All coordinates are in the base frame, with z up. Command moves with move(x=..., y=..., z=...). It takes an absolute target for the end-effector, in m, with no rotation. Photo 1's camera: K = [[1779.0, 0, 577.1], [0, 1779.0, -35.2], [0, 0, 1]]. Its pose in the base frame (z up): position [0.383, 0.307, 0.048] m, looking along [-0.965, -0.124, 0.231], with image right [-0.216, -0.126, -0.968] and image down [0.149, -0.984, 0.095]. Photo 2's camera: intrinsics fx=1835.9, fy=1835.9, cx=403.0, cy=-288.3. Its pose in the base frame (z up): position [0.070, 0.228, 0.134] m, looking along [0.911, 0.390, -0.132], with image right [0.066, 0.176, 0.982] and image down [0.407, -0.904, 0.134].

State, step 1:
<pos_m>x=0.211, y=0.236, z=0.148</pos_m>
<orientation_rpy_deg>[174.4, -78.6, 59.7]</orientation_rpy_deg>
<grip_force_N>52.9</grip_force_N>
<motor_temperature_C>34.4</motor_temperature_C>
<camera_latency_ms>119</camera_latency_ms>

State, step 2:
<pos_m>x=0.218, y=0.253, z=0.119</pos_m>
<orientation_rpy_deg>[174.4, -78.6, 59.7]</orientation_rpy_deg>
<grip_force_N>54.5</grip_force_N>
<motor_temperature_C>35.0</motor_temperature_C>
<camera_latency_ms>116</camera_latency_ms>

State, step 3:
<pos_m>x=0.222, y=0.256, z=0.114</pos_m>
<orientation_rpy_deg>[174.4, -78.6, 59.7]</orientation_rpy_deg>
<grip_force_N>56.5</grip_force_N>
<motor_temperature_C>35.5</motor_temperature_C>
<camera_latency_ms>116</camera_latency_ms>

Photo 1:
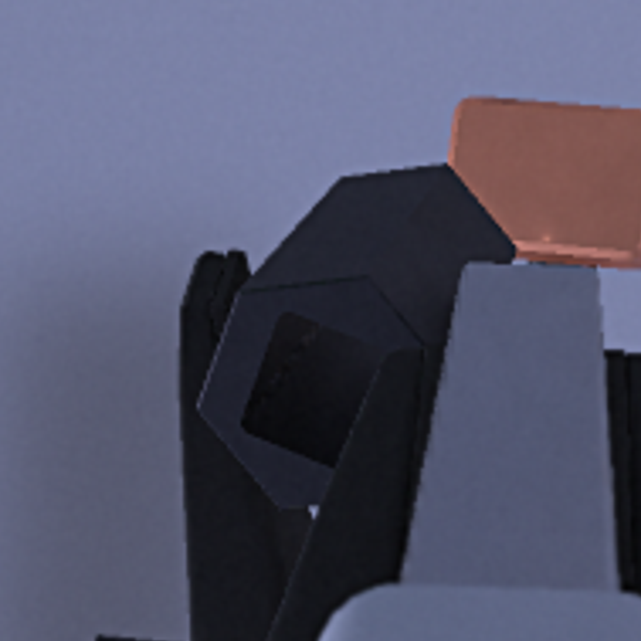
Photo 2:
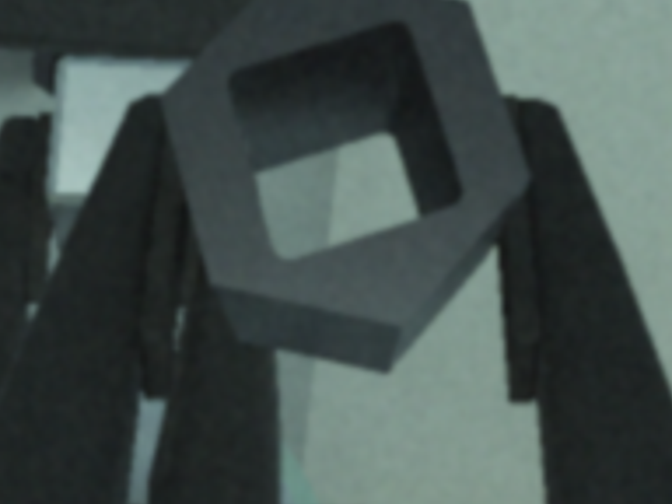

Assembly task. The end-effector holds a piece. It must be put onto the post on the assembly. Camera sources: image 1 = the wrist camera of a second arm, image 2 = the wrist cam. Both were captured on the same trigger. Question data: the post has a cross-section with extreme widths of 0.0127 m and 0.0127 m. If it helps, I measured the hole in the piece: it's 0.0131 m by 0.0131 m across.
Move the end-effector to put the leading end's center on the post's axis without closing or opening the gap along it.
move(x=0.217, y=0.261, z=0.094)

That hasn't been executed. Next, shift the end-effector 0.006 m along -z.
move(x=0.222, y=0.256, z=0.108)
